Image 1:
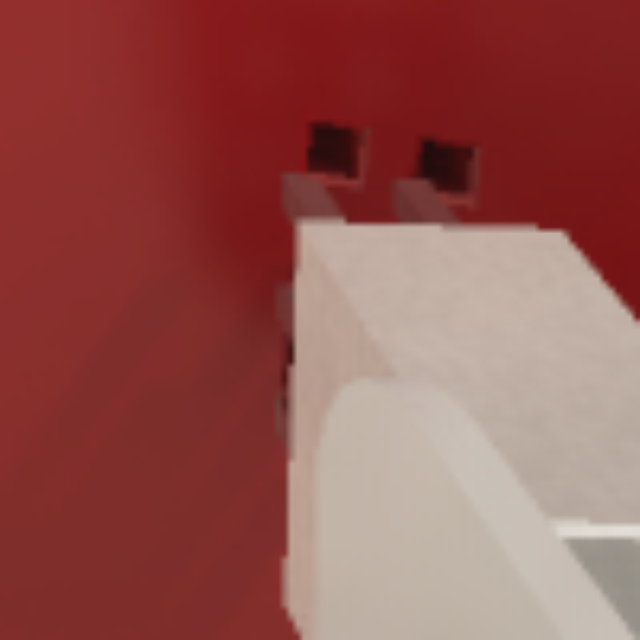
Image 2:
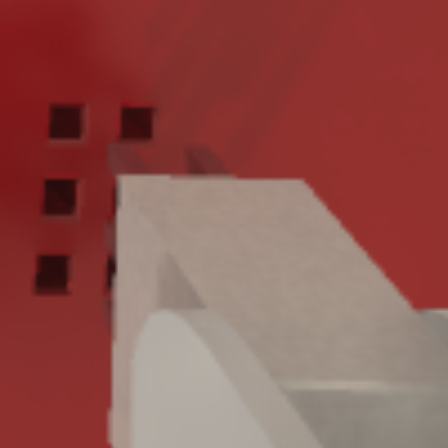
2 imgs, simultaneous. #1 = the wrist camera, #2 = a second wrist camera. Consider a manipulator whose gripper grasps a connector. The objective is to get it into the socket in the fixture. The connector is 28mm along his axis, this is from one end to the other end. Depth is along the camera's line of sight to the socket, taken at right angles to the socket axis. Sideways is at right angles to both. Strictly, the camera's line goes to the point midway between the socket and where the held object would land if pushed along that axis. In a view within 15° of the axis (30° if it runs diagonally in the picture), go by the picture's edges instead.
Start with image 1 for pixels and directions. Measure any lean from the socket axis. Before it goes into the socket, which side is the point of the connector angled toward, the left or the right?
It's angled toward the left.
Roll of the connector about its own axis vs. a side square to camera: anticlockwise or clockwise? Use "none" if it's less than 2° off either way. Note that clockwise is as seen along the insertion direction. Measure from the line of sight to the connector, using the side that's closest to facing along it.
Clockwise
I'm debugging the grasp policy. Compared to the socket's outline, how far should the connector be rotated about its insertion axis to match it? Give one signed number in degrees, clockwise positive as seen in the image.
3°
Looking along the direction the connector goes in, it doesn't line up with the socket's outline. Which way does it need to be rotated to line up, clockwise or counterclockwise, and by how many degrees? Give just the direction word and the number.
clockwise 3
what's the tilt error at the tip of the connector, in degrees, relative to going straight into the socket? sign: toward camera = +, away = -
+4°
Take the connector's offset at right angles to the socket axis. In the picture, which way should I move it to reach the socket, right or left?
right
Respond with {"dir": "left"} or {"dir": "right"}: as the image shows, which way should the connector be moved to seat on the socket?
{"dir": "right"}
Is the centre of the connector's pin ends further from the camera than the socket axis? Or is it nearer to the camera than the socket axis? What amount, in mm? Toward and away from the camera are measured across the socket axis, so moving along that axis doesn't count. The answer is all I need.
Nearer, 1.1 mm
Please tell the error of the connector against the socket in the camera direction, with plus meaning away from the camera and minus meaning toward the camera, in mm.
-1.1 mm
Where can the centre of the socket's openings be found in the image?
[381, 269]
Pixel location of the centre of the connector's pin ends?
[350, 303]
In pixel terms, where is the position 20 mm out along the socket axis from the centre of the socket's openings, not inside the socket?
[498, 547]
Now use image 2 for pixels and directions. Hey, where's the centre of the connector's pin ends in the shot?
[155, 233]
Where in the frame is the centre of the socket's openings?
[97, 199]
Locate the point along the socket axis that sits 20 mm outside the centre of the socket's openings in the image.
[266, 394]
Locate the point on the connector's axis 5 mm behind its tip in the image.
[184, 278]
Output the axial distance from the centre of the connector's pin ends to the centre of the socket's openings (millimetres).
3.8 mm
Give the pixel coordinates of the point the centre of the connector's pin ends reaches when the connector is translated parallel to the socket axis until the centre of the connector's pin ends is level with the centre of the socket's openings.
[127, 202]
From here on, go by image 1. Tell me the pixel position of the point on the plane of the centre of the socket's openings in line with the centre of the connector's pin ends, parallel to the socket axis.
[333, 258]
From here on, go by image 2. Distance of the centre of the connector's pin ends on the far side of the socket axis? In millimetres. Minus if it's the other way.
1.7
